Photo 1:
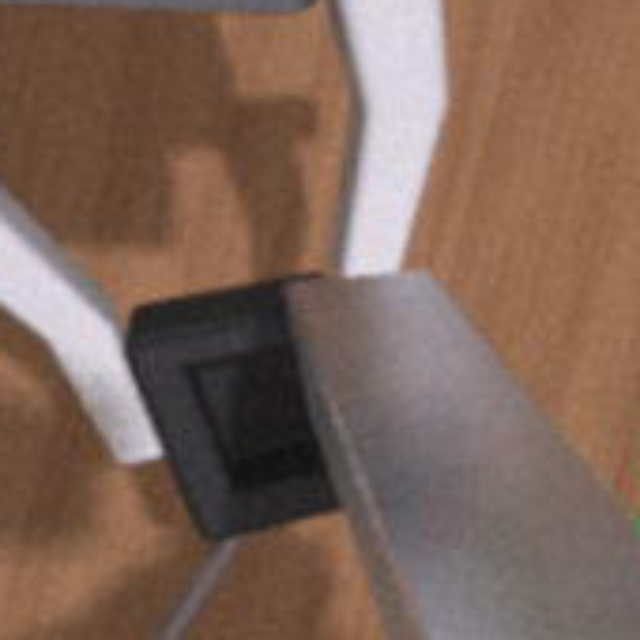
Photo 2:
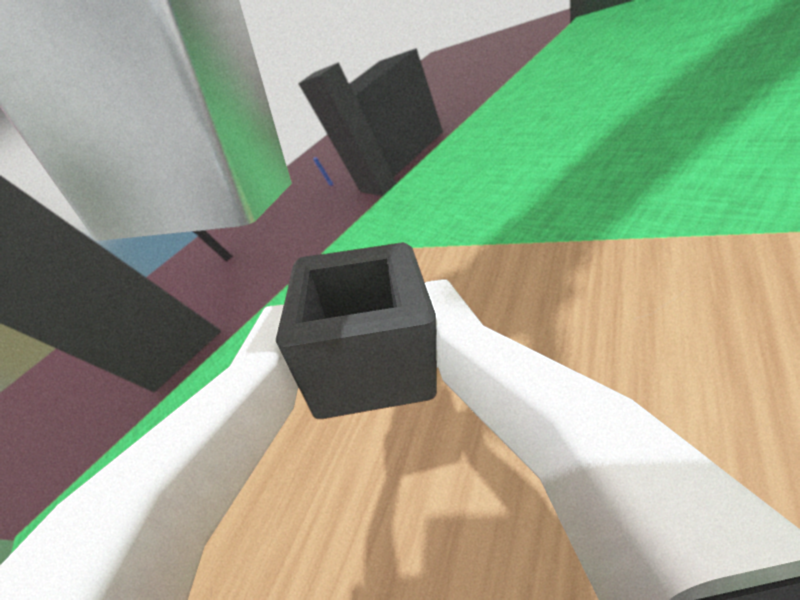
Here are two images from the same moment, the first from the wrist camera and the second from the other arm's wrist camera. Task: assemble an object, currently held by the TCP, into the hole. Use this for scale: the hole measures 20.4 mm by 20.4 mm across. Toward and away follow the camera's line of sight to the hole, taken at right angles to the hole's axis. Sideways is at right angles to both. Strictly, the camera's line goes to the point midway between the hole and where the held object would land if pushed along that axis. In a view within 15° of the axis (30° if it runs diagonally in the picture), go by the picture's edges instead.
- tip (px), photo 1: [374, 349]
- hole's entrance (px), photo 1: [278, 418]
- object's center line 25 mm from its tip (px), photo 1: [404, 406]
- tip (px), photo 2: [208, 206]
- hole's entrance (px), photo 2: [348, 283]
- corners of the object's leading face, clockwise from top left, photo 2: [87, 241], [179, 193], [293, 181], [251, 225]
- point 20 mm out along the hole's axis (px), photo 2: [328, 201]
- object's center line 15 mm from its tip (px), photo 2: [152, 80]
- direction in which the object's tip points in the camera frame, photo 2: [0.09, 0.81, 0.57]
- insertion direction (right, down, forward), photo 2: [0.09, 0.77, 0.63]
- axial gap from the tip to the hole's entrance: 26.6 mm
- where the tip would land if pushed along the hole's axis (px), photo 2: [272, 333]
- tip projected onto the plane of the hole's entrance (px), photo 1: [351, 314]
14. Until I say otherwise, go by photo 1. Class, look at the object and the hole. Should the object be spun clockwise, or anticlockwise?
anticlockwise
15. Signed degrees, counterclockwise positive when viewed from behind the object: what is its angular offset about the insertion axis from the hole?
-5.9
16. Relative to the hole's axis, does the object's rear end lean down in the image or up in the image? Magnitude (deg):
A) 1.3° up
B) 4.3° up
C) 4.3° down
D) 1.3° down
C
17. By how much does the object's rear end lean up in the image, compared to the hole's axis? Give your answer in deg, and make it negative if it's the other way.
-4.3
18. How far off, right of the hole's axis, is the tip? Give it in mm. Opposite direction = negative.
13.9
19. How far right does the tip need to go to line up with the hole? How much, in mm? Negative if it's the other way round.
-13.9
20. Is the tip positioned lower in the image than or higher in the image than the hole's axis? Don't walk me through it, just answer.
higher
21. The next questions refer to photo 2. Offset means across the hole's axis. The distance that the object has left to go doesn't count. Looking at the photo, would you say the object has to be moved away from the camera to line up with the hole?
Yes
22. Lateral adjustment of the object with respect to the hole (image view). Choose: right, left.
Right
